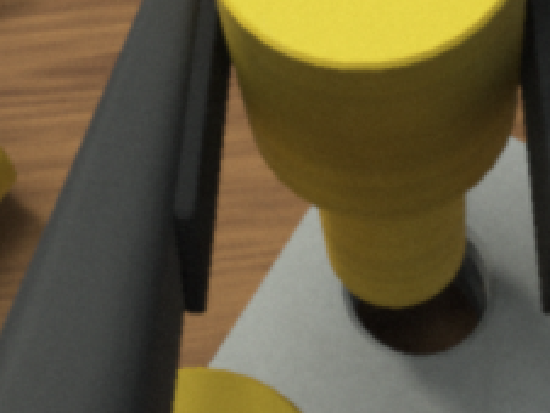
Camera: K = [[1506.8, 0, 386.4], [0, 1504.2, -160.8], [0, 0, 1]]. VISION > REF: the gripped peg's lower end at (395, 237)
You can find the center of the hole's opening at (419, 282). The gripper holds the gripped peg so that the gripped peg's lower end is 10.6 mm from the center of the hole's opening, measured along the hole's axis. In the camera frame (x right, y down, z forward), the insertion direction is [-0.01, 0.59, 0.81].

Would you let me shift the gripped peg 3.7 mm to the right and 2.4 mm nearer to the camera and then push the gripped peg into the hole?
Not yet. Tilt the gripped peg's upper end 3° to the right, pivoting on its bottom. Then make that move, and guide it straight in.
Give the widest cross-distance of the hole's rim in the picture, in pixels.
141 px
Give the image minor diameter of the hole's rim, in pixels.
137 px
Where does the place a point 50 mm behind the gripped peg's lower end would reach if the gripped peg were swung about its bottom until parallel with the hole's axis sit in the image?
(401, 70)
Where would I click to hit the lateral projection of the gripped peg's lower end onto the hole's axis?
(421, 255)
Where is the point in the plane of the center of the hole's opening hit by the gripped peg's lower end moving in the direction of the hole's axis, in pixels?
(394, 264)
